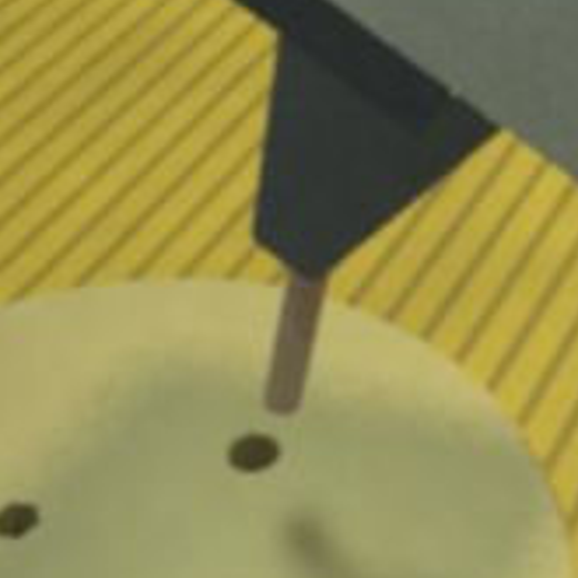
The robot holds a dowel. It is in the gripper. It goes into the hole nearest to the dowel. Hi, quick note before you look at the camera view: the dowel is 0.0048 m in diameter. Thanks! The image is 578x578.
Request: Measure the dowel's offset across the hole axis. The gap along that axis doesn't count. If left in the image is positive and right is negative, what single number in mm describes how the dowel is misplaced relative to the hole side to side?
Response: -4 mm
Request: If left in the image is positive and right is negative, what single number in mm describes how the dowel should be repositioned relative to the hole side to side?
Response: +4 mm
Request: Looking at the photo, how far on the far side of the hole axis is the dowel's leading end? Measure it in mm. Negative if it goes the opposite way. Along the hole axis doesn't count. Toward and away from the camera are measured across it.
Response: -4
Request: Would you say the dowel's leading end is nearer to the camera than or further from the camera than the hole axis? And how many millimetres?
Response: Nearer, 4 mm
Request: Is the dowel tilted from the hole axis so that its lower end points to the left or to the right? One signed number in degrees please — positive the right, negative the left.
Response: -13
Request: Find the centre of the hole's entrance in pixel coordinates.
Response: [254, 450]
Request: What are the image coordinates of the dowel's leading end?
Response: [281, 402]
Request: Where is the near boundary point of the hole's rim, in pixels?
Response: [256, 469]
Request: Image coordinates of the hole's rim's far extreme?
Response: [251, 431]
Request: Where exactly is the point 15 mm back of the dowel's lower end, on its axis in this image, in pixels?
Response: [299, 316]
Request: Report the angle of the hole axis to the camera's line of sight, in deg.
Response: 42°
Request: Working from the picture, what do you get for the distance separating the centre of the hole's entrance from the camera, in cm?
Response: 21.5 cm
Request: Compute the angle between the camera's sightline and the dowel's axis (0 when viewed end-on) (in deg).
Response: 43°
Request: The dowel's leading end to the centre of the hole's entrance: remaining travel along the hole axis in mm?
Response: 12 mm
